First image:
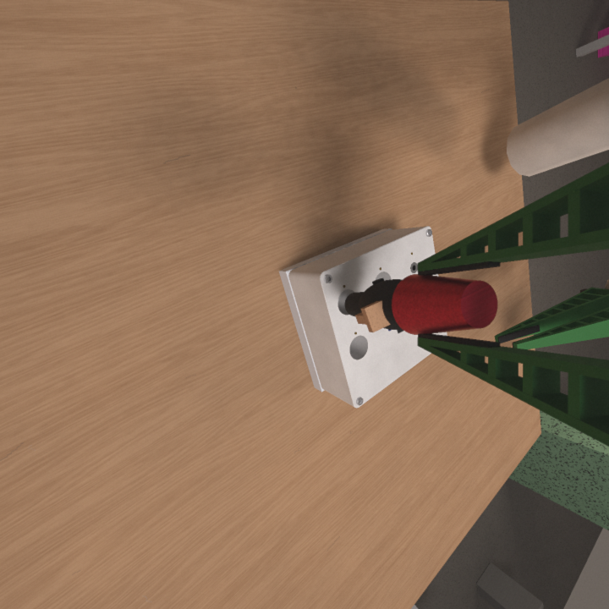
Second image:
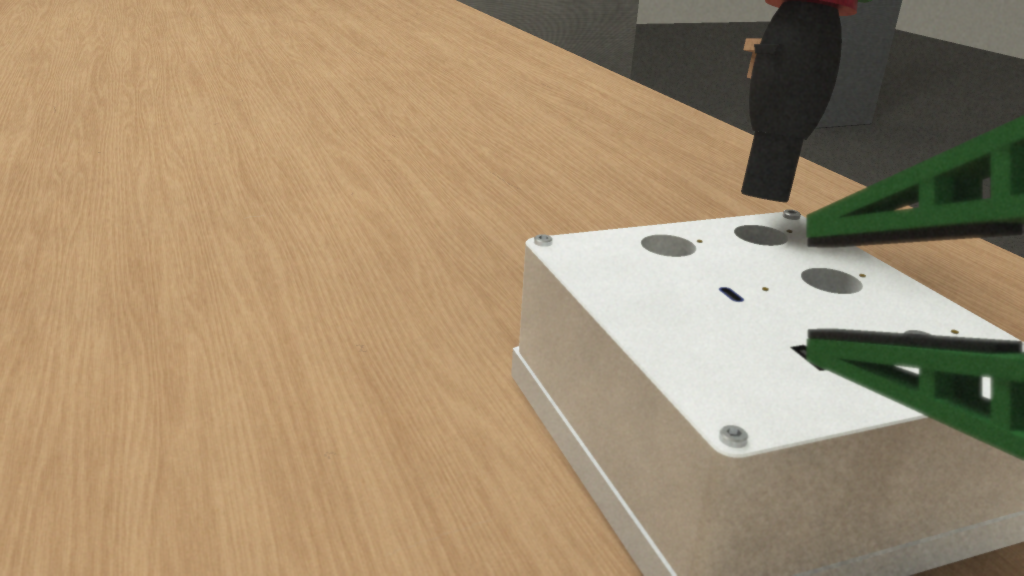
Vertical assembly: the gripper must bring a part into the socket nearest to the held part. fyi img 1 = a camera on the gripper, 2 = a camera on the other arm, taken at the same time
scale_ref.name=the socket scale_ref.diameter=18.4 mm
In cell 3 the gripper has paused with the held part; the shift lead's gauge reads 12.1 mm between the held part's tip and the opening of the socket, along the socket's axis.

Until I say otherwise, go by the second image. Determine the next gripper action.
Tilt the part's rear end 2 degrees left and 16 degrees towards the camera, pivoting on its leading end. Move the part 1 mm right and 4 mm towards the camera. Then push it straight in.
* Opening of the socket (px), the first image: (347, 302)
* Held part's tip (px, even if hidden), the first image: (355, 304)
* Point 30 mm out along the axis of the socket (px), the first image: (379, 307)
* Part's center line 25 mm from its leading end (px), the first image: (375, 304)
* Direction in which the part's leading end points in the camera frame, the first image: [-0.32, 0.00, 0.95]
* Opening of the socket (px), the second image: (760, 234)
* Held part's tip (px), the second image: (764, 197)
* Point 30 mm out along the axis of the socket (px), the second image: (777, 151)
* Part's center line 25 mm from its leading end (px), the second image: (781, 125)
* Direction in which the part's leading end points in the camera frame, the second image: [-0.17, 0.96, 0.21]
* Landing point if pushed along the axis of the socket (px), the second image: (757, 230)
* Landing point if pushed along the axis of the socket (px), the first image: (343, 302)
